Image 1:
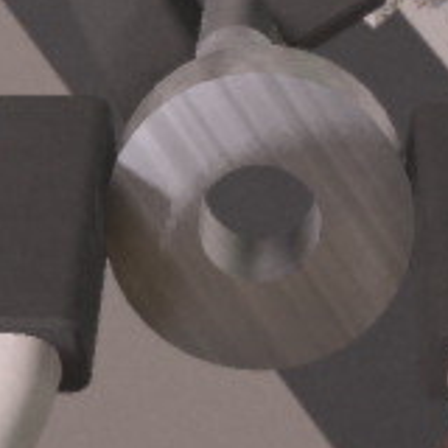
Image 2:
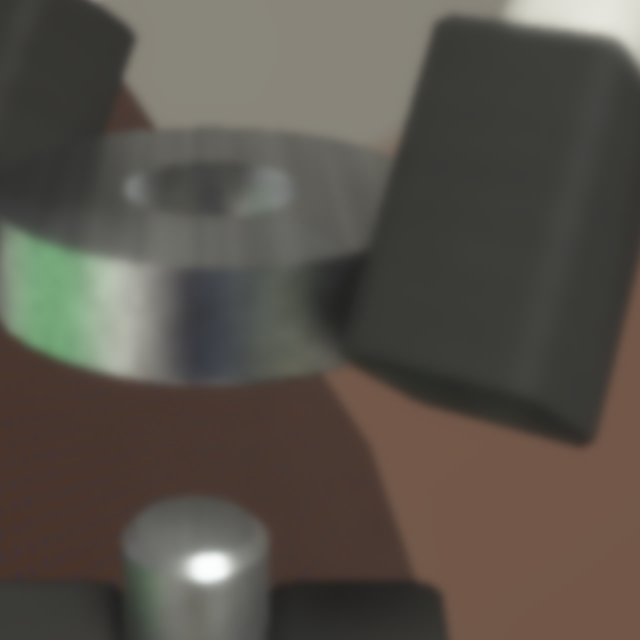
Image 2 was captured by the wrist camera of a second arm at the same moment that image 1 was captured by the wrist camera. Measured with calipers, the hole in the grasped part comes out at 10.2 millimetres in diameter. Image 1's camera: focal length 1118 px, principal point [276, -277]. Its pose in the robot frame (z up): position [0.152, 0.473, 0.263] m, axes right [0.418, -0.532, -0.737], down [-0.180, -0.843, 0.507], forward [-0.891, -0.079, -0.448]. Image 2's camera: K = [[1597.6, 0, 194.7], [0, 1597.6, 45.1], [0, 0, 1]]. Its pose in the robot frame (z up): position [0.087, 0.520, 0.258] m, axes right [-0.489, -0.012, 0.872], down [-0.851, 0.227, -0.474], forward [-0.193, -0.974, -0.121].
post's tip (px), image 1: [236, 69]
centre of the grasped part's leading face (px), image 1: [259, 184]
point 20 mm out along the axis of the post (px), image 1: [228, 168]
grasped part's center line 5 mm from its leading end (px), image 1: [259, 214]
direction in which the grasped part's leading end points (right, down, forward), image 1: [0.00, -0.09, 1.00]
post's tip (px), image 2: [195, 526]
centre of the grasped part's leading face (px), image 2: [211, 292]
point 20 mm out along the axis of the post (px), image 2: [195, 192]
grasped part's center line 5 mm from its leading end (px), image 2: [212, 212]
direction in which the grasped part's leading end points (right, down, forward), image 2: [0.00, 0.97, 0.23]
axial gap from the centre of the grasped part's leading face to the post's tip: 11.8 mm
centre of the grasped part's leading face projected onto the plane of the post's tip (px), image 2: [211, 474]
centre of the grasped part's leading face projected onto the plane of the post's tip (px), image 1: [261, 124]
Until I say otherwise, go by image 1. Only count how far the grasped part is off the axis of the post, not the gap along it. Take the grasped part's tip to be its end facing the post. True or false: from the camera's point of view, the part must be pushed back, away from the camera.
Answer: False
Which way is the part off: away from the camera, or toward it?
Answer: away
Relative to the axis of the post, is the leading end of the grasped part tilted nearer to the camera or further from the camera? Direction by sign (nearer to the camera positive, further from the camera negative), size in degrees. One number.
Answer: 0
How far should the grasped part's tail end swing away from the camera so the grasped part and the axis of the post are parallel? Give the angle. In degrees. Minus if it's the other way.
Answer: 0
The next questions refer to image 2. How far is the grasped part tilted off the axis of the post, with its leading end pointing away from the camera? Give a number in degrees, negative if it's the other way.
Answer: 0
